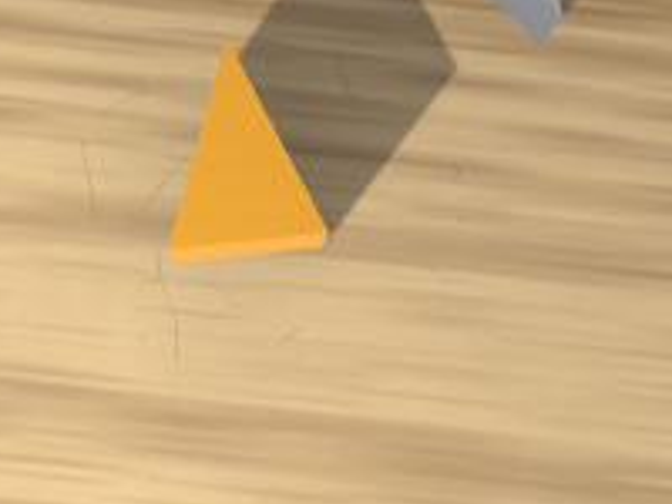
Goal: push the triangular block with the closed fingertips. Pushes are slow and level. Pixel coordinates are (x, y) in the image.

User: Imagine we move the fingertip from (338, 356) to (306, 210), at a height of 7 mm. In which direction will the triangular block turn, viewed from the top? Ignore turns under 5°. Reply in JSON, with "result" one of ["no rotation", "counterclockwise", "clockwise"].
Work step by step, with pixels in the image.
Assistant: In the image, it goes mostly up.
The center of mass is at (242, 182). Projected to the push's height, it's at (242, 187).
The push's line passes right of the center of mass.
Pushing up, right of the center of mass, turns it counterclockwise.
Answer: {"result": "counterclockwise"}
